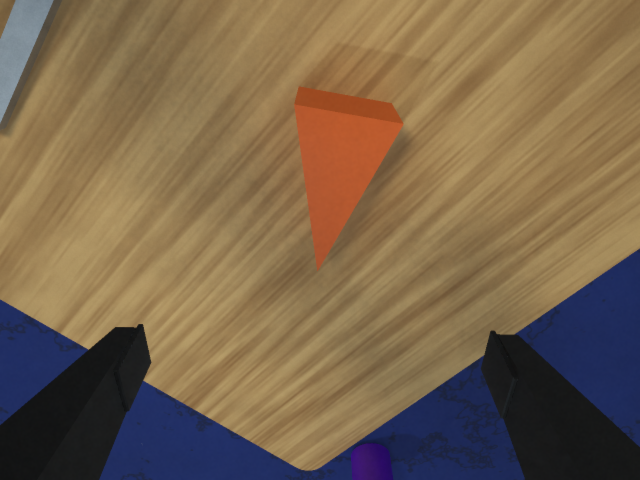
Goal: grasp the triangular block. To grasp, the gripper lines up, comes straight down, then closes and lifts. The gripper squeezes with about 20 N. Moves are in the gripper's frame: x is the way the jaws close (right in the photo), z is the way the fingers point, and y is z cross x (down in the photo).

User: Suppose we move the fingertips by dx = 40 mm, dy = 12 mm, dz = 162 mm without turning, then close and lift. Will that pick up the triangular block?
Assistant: No

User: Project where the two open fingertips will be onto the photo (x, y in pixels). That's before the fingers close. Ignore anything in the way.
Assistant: [318, 164] and [463, 167]

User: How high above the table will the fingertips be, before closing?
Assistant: 19 mm

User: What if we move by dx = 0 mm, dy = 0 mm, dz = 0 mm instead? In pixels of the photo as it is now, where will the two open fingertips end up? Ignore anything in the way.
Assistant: [147, 344] and [485, 350]

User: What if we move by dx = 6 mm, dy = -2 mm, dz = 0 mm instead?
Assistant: [171, 338] and [511, 344]
